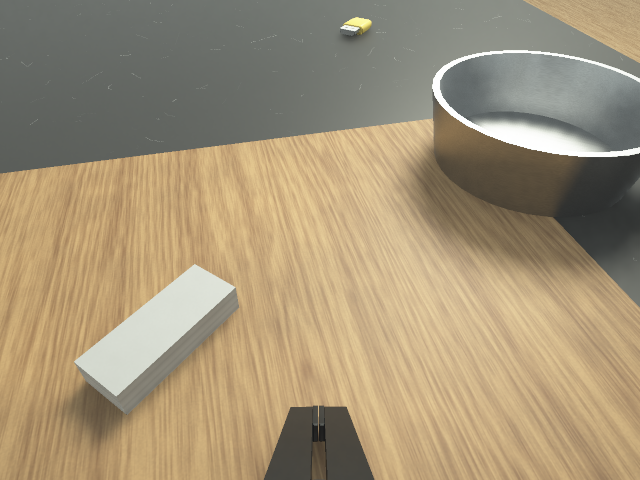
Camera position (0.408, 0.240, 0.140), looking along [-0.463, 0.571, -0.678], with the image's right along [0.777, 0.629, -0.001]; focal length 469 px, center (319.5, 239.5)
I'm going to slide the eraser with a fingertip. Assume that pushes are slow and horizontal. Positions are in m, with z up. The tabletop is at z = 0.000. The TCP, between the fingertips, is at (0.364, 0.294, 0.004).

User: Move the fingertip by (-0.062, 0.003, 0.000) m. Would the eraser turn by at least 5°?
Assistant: Yes.

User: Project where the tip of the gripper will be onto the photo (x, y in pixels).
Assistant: (192, 306)

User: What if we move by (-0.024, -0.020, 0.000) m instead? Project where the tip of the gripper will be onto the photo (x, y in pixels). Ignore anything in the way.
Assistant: (217, 414)
